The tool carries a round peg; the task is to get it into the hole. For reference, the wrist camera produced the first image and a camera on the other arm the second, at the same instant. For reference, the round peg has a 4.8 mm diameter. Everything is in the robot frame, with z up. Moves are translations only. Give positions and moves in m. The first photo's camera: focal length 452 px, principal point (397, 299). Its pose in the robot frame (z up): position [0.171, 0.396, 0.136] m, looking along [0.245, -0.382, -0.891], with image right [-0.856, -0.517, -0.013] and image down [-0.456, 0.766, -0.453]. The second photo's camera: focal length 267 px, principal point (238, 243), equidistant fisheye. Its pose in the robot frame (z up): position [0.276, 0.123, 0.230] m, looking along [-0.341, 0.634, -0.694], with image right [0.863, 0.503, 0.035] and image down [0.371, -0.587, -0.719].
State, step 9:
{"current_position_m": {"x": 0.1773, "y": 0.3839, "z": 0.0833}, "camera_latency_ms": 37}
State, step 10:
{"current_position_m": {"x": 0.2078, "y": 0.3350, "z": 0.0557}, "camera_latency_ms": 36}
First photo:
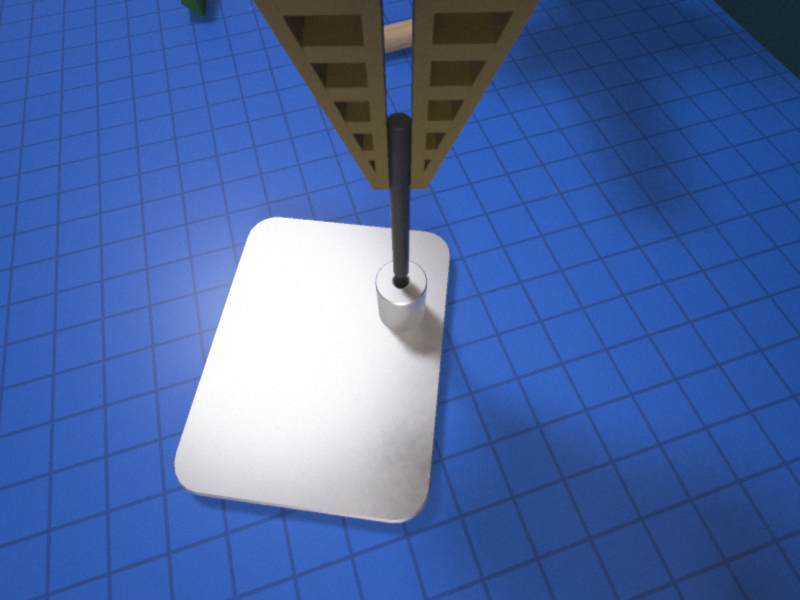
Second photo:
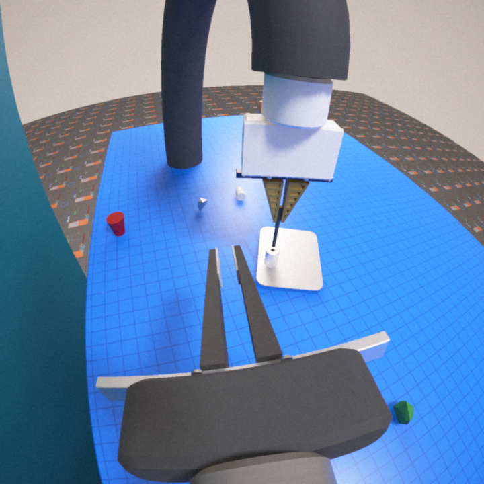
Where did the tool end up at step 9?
{"x": 0.1773, "y": 0.3839, "z": 0.0833}
